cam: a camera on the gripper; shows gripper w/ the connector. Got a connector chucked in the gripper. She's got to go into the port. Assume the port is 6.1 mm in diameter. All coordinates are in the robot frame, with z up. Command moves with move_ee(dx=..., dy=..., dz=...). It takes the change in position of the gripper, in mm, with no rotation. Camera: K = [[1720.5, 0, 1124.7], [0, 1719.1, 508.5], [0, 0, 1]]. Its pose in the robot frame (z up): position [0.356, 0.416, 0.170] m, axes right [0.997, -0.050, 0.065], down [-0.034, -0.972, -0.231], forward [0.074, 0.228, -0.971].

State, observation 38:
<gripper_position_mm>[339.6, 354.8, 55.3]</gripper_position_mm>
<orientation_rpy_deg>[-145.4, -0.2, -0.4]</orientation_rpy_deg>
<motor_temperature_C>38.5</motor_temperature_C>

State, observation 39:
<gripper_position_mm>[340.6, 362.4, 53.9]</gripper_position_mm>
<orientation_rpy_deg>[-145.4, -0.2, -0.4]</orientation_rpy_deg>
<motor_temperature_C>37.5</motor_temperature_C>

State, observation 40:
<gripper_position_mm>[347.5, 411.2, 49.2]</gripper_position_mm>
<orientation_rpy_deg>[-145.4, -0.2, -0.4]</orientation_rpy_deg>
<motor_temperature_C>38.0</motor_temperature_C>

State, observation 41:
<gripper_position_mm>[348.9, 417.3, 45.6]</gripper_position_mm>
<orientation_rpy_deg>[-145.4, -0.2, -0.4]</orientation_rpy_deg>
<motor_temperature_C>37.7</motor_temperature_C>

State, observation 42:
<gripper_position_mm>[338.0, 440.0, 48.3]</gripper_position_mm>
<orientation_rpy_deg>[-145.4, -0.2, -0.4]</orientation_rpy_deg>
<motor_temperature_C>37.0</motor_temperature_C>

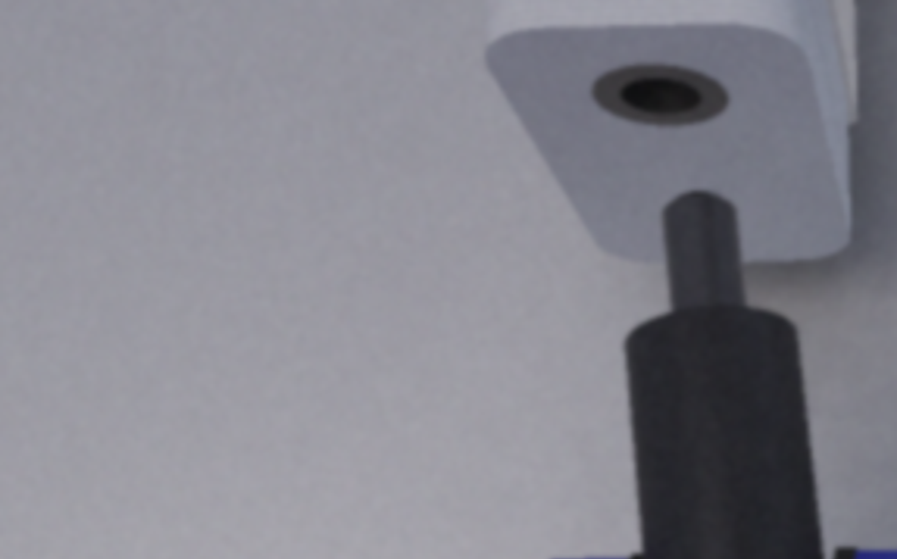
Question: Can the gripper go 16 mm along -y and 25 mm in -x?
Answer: move_ee(dx=-25.0, dy=-16.0, dz=0.0)
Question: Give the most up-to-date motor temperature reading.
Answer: 37.0 C
